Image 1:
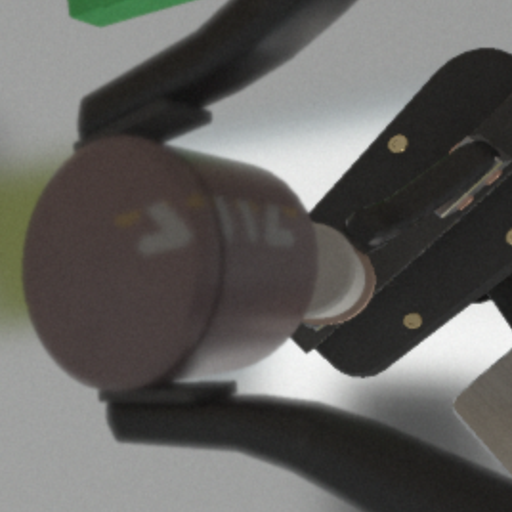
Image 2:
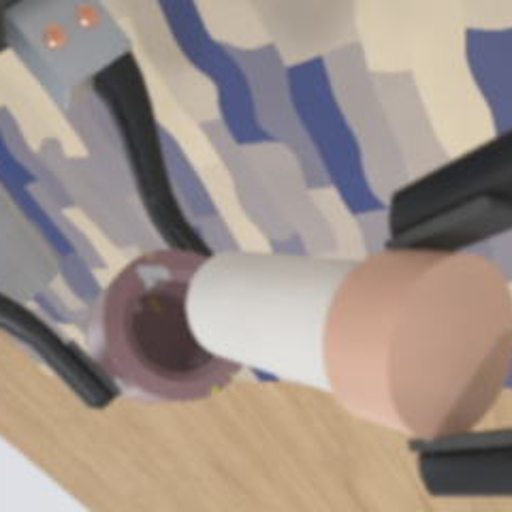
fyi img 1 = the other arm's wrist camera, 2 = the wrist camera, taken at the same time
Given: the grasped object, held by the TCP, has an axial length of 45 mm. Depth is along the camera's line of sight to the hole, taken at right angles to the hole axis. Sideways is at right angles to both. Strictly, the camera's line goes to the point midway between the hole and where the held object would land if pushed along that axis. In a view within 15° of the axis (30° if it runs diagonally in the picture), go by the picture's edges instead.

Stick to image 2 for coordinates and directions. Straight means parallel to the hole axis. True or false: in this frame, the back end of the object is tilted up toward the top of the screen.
False

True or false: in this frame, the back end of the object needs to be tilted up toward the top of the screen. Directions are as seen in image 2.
True

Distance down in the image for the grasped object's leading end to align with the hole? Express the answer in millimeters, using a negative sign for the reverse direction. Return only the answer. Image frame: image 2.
0

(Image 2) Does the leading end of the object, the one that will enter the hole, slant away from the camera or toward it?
toward

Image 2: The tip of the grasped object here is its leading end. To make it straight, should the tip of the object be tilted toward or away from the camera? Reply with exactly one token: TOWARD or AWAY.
AWAY

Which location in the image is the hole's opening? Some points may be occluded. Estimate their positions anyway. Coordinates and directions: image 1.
(215, 269)

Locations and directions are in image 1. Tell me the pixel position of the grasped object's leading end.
(302, 270)

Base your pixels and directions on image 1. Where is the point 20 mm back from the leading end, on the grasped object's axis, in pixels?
(315, 277)

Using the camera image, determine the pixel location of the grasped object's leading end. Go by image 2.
(231, 304)

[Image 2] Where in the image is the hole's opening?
(180, 325)

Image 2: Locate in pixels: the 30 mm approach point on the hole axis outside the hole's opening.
(234, 299)

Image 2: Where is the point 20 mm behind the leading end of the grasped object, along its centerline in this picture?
(310, 320)

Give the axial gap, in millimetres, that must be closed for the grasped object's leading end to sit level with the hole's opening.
27 mm

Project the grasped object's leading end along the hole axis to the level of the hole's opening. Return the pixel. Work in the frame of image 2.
(183, 327)

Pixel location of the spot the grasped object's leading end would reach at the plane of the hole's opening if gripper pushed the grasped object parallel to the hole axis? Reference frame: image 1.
(211, 268)
